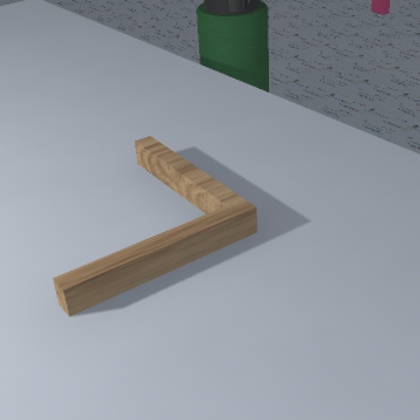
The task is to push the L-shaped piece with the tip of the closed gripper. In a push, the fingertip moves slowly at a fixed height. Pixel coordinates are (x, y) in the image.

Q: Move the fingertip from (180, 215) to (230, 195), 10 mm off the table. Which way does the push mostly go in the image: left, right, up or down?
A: right

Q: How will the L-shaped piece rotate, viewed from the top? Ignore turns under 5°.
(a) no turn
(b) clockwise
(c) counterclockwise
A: a
